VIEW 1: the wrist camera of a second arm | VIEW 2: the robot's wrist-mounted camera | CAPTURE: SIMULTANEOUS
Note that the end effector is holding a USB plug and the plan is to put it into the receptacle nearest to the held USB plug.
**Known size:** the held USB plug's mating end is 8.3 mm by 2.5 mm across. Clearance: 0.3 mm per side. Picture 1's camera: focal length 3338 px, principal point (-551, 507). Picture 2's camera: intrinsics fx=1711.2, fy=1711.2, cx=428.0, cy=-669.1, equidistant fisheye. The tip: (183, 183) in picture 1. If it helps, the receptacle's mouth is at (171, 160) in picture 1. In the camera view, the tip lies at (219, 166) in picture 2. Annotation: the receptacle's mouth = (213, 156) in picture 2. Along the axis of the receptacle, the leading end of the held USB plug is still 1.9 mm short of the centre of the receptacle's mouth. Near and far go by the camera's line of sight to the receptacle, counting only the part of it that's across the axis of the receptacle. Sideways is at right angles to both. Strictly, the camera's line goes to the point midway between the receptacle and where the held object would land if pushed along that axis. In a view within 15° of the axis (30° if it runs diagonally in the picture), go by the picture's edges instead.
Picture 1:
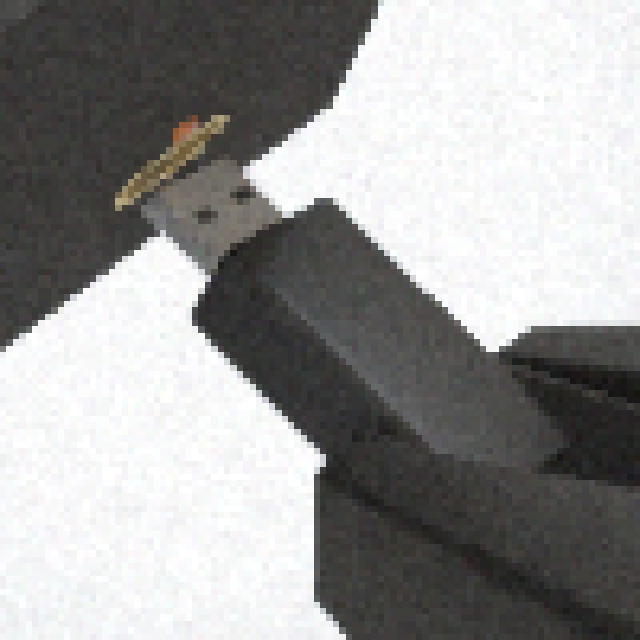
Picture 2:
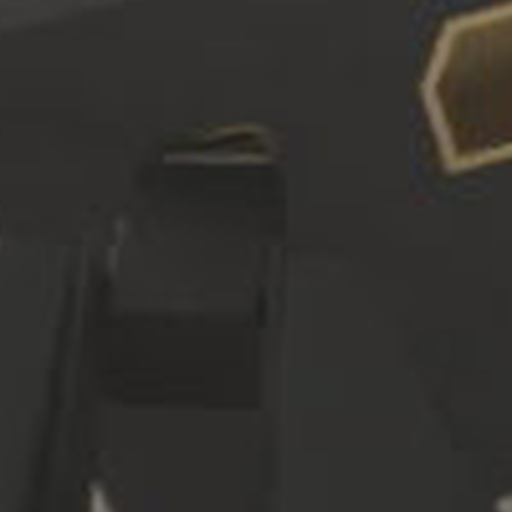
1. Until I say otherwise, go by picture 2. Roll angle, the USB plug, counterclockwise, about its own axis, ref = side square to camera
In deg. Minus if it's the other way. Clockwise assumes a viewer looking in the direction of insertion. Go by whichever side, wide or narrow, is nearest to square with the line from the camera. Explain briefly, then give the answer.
Across its tip, its midline runs from (167, 165) to (272, 167)
Square to the camera, that would run from (167, 155) to (271, 176)
So it's rolled about 11° counterclockwise
So: 11
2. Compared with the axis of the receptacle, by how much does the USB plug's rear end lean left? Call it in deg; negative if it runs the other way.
-3
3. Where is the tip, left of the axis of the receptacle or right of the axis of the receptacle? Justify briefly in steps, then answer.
Tip at (219, 166), receptacle at (213, 156)
Gap along the axis ≈ 1.9 mm
Pushed straight in, it lands at (222, 157)
Its miss has a component of 9.0 px right
Scale that way ≈ 12.77 px/mm
Offset = 9.0 / 12.77 = 0.7 mm
So: right
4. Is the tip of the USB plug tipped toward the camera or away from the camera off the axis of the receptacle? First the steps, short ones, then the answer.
Tip at (219, 166)
20 mm back along its center line: (196, 288)
If it were straight, that would be at (185, 275)
The difference has a component of 8.9 px away from the camera
At about 12.63 px/mm, that's 8.9 / 12.63 = 0.7 mm
Its rear end leans asin(0.7 / 20) = 2° that way, so its tip points toward the camera
So: toward
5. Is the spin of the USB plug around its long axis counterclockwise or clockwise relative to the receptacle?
clockwise
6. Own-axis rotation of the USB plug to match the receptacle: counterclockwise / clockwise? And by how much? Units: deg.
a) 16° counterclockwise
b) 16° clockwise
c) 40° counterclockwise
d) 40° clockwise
a
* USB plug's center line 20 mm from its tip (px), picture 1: (395, 394)
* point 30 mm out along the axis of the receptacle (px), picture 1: (492, 485)
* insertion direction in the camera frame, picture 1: [-0.62, -0.72, 0.31]
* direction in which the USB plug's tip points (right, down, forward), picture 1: [-0.60, -0.71, 0.37]
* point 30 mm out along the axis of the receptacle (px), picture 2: (156, 329)
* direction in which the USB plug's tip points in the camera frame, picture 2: [-0.04, 0.05, 1.00]
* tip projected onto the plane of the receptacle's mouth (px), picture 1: (164, 164)
